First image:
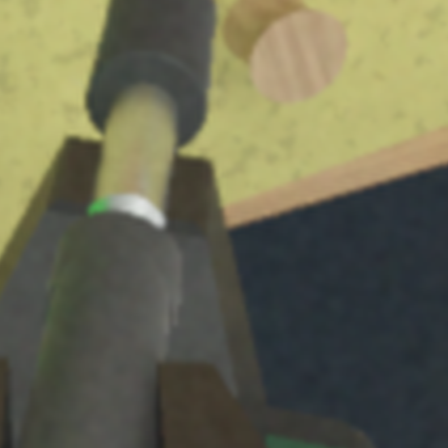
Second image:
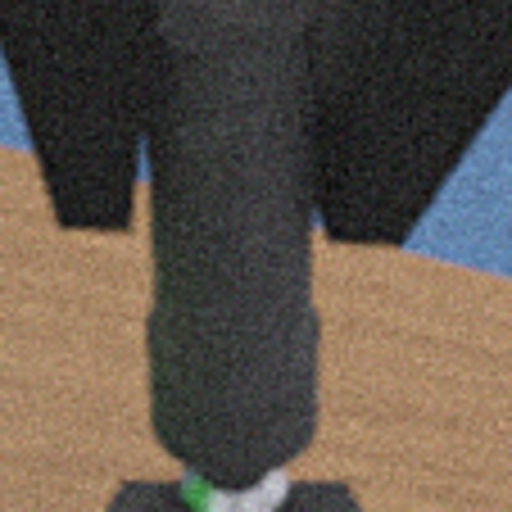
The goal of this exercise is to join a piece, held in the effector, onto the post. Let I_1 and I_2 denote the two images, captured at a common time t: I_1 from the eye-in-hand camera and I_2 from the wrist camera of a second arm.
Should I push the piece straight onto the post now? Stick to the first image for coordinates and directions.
Yes. It's lined up and straight, so guide it straight on.
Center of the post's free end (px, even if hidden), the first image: [123, 233]
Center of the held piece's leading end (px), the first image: [119, 259]
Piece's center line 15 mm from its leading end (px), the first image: [103, 351]
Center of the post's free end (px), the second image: [233, 467]
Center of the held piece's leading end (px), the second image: [233, 420]
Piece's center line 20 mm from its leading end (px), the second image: [231, 219]
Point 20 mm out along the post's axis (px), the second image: [230, 274]
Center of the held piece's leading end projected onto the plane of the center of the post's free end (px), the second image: [234, 466]
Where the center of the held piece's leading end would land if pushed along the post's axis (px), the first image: [124, 232]
